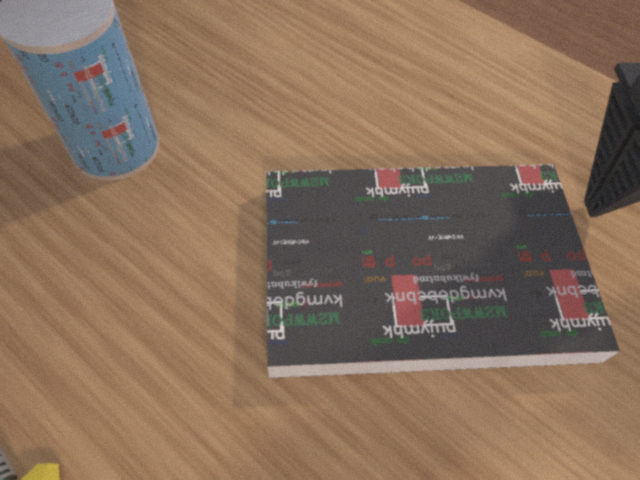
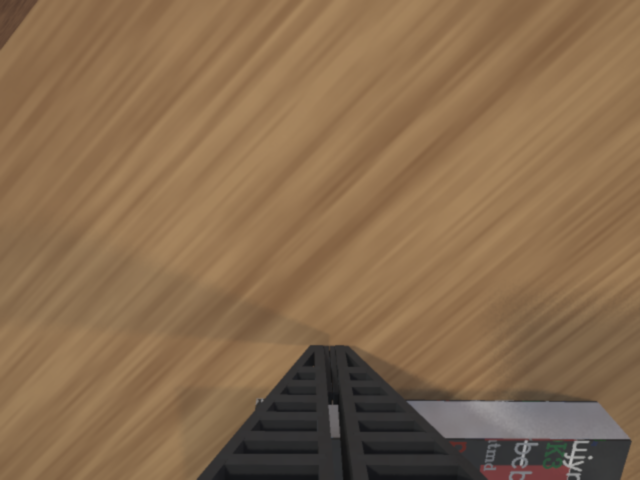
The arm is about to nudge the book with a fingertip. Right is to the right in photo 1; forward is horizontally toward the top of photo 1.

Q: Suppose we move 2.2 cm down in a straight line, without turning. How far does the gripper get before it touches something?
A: About 0.6 cm
